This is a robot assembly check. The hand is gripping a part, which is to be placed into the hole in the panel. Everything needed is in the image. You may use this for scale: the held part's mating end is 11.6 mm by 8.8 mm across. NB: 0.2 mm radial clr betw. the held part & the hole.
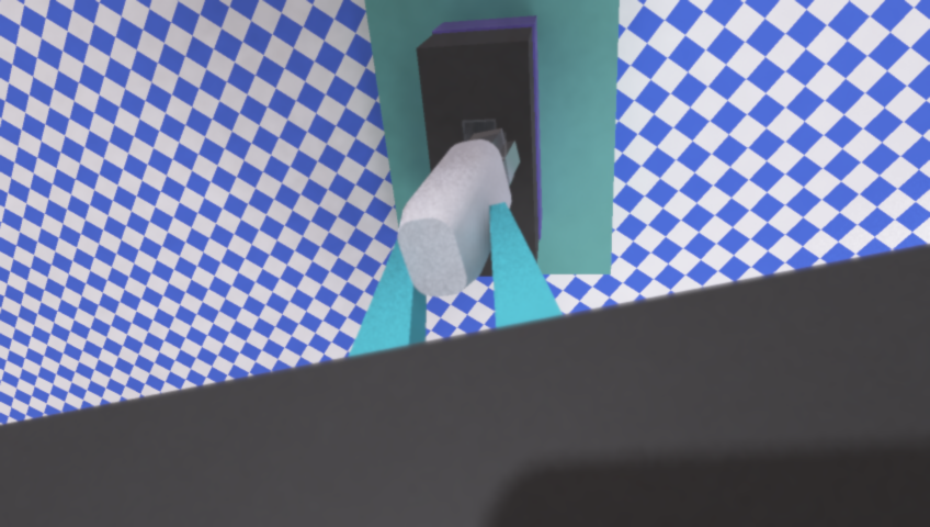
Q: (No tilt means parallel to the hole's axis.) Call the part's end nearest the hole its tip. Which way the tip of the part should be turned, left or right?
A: It should be turned to the left.
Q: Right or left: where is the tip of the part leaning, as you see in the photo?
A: right
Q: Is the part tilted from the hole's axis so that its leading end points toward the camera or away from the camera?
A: Toward
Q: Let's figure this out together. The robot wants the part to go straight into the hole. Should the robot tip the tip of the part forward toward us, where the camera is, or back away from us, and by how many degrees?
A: Back away from us, 2.6 degrees.
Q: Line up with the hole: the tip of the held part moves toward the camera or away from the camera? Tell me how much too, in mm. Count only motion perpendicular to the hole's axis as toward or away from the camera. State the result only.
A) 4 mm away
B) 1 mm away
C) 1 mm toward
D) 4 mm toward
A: B
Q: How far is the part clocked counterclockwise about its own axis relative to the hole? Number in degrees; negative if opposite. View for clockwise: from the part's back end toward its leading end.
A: +10.5
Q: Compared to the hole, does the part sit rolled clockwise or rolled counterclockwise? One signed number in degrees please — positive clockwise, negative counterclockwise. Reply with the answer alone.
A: -10.5
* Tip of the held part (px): [494, 154]
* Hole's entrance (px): [480, 146]
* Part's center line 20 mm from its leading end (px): [474, 188]
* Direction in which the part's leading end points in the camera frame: [0.24, -0.47, 0.85]
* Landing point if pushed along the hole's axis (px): [496, 145]
